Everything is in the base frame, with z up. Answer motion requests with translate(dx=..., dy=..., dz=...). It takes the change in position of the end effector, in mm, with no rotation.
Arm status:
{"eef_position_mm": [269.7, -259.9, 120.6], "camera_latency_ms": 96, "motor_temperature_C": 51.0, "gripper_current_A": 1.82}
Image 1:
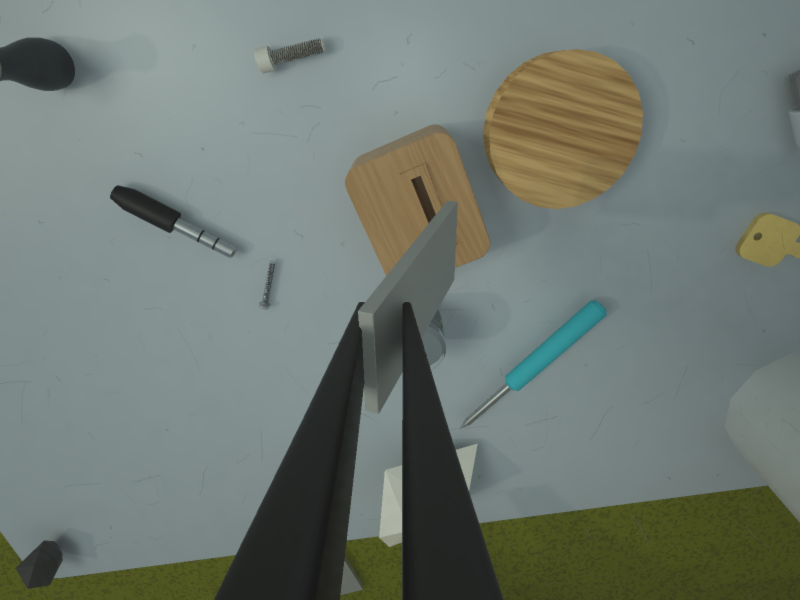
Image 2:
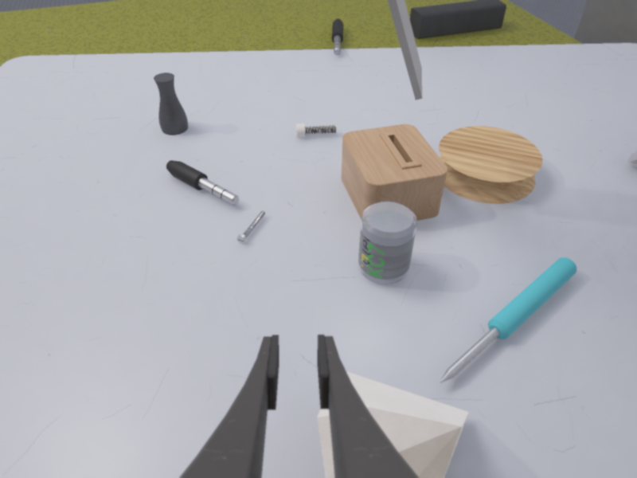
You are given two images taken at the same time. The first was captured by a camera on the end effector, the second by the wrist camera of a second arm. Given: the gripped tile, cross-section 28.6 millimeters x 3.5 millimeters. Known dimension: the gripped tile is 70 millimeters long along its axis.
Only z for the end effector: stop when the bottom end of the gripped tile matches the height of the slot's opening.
translate(dx=0.0, dy=0.0, dz=-39.5)

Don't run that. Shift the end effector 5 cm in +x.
translate(dx=50.0, dy=0.0, dz=0.0)
